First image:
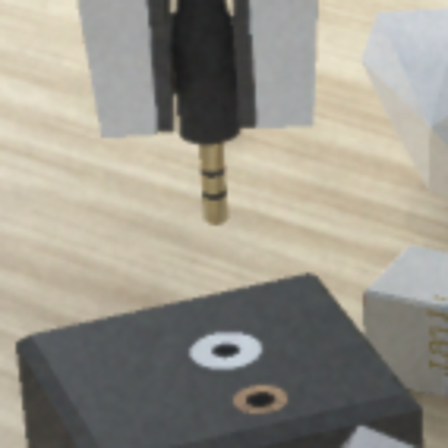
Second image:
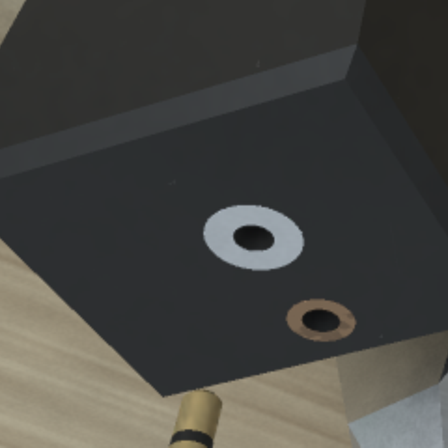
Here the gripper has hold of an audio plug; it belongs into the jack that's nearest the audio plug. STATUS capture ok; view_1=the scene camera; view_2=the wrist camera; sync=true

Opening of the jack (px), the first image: (225, 350)
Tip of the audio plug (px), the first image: (216, 221)
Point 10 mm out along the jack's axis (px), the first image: (221, 289)
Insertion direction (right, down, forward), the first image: [0.06, 0.83, 0.55]
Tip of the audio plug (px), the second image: (203, 397)
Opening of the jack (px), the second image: (253, 238)
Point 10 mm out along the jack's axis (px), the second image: (233, 319)
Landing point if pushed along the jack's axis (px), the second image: (248, 223)
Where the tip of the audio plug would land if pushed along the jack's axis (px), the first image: (225, 342)

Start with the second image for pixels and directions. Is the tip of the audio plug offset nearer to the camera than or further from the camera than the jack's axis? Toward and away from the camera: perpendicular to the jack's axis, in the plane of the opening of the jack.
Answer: Nearer
